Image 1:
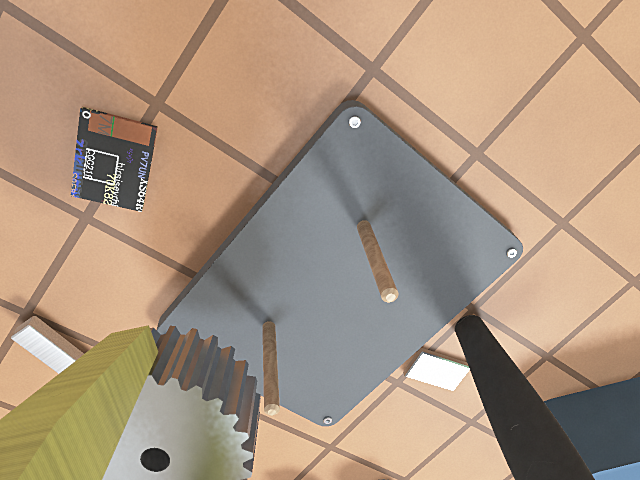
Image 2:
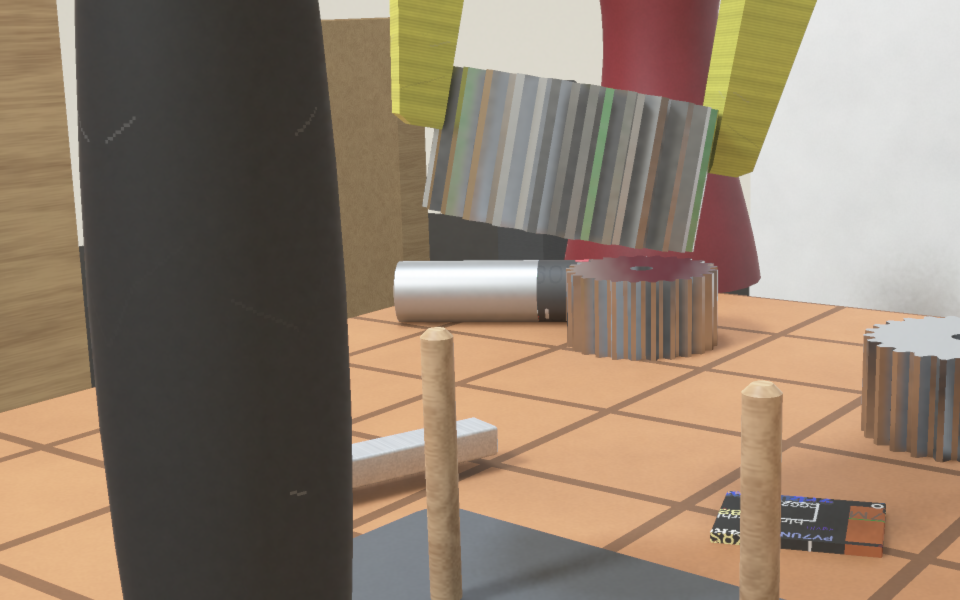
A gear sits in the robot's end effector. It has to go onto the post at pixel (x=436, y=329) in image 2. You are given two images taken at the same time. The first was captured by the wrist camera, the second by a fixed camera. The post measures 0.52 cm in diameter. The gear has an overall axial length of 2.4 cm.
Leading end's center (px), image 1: (177, 400)
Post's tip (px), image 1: (272, 412)
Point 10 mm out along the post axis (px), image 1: (272, 437)
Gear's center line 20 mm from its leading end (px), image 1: (159, 448)
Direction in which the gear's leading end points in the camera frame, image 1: [-0.03, -0.32, 0.95]
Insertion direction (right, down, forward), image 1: [-0.11, -0.49, 0.87]
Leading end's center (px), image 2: (557, 227)
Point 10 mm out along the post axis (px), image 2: (434, 265)
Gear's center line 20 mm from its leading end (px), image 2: (577, 111)
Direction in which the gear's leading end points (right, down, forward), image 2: [-0.16, 0.98, 0.13]
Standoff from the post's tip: 11 mm
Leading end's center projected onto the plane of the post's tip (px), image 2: (558, 292)
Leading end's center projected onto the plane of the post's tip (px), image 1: (182, 371)
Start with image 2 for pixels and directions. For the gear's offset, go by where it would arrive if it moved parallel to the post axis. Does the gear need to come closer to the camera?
Yes.
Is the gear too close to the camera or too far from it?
Too far
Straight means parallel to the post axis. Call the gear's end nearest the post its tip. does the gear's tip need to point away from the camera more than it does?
yes
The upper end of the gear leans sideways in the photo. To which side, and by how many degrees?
Right, 11°
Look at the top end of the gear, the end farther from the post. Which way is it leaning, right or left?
Right
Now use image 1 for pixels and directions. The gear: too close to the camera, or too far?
Too close
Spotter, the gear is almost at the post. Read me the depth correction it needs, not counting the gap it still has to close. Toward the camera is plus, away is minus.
-17 mm
